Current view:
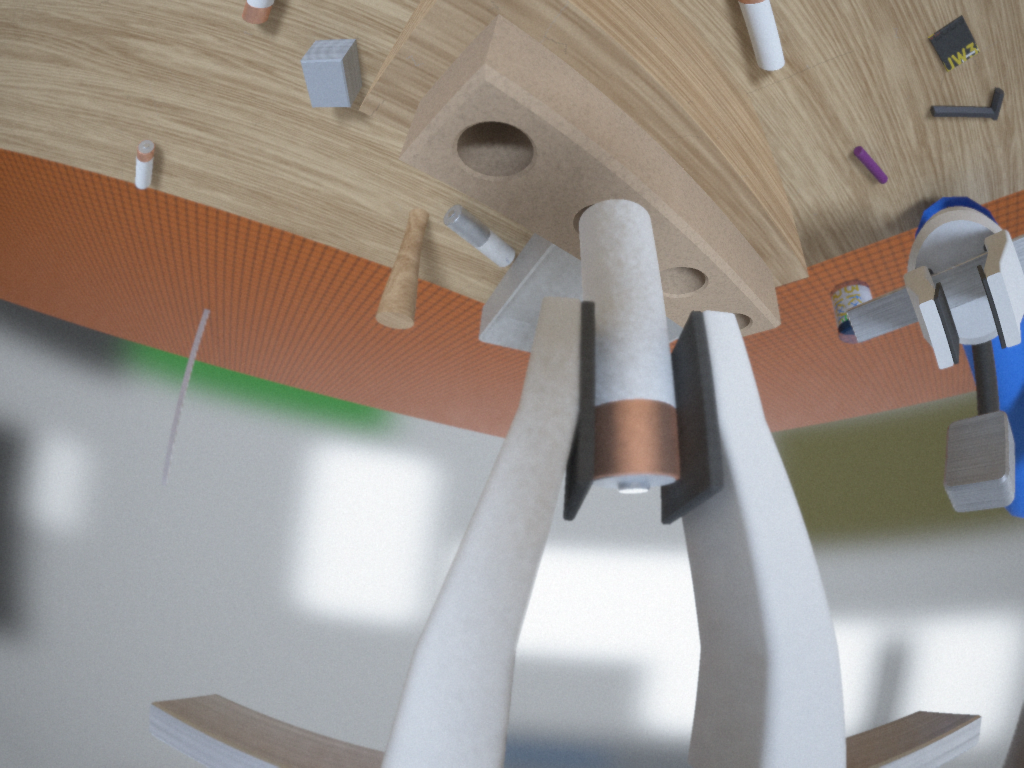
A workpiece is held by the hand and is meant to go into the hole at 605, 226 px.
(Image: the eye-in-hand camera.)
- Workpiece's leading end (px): (614, 222)
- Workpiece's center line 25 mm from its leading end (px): (626, 334)
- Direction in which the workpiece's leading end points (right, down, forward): [0.04, -0.93, 0.36]
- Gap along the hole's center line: 14.2 mm
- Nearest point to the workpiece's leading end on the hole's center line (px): (606, 273)
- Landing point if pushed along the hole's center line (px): (612, 173)
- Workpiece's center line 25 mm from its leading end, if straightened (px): (616, 337)
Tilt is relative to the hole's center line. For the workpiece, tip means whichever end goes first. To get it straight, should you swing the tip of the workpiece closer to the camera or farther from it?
closer
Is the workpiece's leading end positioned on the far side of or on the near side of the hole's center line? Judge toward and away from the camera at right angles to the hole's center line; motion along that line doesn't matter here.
Near side
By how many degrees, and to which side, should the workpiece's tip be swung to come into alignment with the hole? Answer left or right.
3.5 degrees, right
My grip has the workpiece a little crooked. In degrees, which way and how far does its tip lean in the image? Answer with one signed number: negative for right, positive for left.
3.5°
